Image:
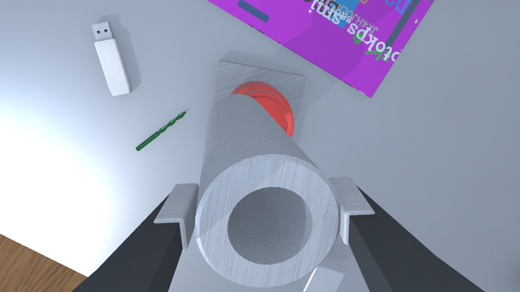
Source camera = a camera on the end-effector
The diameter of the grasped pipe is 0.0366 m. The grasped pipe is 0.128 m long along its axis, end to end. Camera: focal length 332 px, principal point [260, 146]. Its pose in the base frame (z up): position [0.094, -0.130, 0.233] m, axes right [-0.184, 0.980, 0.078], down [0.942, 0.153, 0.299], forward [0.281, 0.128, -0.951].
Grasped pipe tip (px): [237, 123]
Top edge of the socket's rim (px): [260, 98]
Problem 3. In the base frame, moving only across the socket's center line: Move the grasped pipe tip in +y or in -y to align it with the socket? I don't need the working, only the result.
+y
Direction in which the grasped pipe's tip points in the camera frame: [-0.13, -0.26, 0.96]
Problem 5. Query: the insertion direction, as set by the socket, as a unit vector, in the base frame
[0.00, 0.00, -1.00]
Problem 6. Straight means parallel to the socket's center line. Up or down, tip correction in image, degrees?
Up 2°
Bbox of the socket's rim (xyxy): [232, 98, 288, 153]
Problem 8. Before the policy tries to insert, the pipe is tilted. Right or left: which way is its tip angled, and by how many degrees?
Left, 3 degrees
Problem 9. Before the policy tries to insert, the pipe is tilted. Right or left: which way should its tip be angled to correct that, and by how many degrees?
Right, 3 degrees
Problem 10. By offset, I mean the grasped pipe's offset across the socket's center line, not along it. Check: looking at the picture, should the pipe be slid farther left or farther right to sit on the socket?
Farther right
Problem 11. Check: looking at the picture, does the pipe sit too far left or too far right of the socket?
Too far left
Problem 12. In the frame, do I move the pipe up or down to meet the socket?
down
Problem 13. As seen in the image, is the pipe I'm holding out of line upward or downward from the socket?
upward
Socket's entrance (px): [260, 126]
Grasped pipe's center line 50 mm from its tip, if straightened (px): [239, 148]
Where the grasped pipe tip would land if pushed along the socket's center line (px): [237, 118]
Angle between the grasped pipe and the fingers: 7°
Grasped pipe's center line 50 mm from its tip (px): [244, 144]
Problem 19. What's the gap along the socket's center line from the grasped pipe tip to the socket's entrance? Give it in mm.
Unclear from nearly end-on: roughly 8 to 31 mm. A side view would settle it.
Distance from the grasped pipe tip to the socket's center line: 16 mm
